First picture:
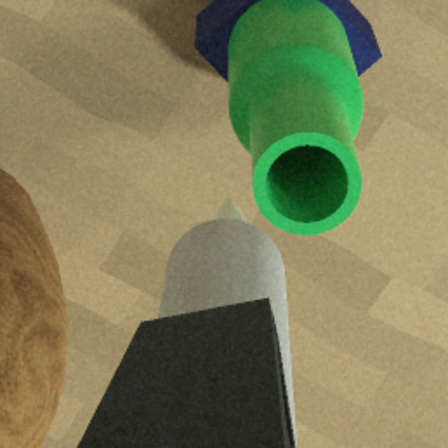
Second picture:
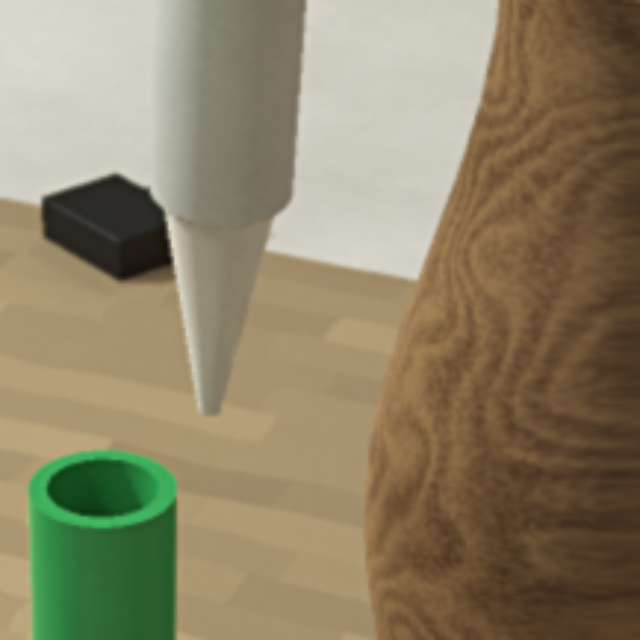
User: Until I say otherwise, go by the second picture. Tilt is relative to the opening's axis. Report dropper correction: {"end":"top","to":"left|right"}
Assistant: {"end":"top","to":"left"}
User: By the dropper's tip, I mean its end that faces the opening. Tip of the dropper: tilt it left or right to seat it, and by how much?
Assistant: Right by 2°
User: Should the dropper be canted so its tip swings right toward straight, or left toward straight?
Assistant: Right
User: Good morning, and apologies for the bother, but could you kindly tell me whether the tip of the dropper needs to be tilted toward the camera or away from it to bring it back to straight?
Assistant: Toward
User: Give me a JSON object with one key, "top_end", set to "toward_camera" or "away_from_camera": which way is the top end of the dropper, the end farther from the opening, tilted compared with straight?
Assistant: {"top_end": "toward_camera"}
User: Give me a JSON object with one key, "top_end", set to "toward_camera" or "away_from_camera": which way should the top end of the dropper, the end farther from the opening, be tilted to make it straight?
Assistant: {"top_end": "away_from_camera"}
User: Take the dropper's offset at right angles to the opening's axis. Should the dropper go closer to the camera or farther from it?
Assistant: Closer
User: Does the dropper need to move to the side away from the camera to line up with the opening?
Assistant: No
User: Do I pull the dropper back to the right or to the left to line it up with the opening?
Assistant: left
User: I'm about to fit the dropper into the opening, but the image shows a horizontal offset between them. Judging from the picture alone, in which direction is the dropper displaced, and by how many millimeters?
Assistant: Right, 11 mm.
